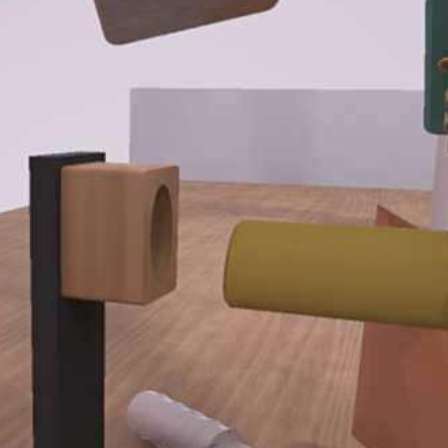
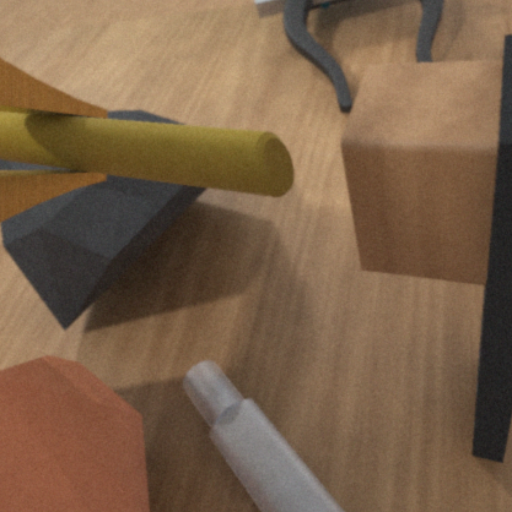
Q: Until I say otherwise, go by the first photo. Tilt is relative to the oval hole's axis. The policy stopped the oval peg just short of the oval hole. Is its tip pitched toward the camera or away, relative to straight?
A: Its tip is pitched away from the camera.

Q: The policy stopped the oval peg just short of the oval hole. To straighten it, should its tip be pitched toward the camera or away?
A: Its tip should be pitched toward the camera.

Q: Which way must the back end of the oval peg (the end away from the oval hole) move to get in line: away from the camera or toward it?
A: Away from the camera

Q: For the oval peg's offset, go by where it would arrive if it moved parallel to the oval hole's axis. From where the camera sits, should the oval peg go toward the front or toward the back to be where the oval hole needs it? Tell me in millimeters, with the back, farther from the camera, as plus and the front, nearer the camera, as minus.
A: +4.3 mm

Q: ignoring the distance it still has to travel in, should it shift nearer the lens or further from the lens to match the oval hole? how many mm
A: further from the lens, 4.3 mm

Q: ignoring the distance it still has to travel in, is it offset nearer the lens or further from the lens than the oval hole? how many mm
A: nearer the lens, 4.3 mm

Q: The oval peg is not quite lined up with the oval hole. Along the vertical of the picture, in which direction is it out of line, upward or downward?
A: Downward

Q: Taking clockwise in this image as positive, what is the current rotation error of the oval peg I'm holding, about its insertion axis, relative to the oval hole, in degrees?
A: +25°

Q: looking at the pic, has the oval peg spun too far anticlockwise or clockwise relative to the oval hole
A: clockwise

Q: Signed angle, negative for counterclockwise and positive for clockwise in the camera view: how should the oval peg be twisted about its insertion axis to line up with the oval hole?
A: -25°

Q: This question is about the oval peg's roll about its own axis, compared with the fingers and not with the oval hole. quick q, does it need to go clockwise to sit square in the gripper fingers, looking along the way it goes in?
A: yes
